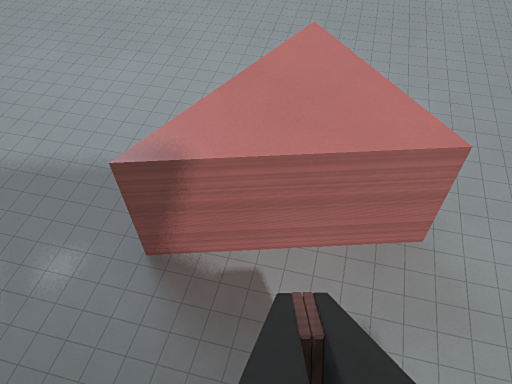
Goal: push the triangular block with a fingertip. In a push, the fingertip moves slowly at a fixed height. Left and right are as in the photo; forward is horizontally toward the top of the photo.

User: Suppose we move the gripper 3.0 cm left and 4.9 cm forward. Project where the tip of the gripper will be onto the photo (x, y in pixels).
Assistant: (194, 168)

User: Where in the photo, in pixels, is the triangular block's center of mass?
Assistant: (296, 153)

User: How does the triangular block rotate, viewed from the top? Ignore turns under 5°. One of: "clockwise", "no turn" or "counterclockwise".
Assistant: clockwise

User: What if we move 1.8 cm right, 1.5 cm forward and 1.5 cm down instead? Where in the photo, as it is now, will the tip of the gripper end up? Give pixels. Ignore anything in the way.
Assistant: (357, 289)

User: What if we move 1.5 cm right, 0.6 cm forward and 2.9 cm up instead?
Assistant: (385, 220)

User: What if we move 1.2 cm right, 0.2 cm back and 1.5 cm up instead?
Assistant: (363, 296)
